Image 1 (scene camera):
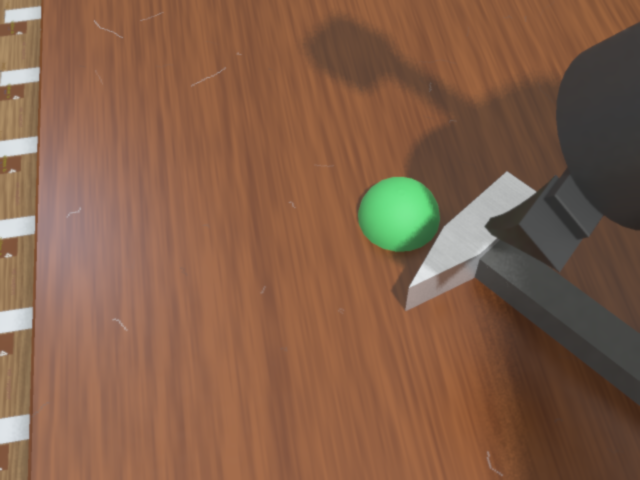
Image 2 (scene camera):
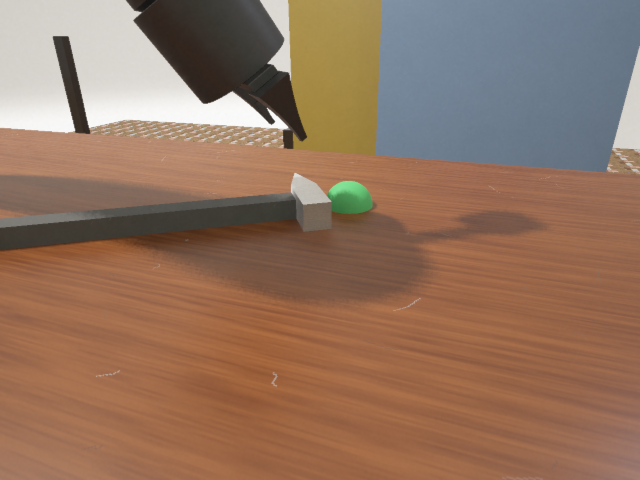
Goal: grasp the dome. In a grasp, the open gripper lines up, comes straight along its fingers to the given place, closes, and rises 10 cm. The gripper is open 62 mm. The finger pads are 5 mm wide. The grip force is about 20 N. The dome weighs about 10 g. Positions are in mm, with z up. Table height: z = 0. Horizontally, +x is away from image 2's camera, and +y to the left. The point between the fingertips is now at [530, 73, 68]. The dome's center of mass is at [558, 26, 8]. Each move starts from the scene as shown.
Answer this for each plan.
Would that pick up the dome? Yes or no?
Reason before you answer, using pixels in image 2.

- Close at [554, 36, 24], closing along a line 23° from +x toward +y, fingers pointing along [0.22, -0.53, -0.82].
Open fingertips: [322, 170] and [354, 190]
Their height above the table: 24 mm
Way in: clear.
Between the pads: nothing. They close 5 mm short of it.
Answer: No

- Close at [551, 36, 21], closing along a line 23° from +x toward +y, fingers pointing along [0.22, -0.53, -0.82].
Open fingertips: [321, 173] and [354, 194]
Their height above the table: 21 mm
Way in: clear.
Between the pads: nothing. They close 4 mm short of it.
Answer: No
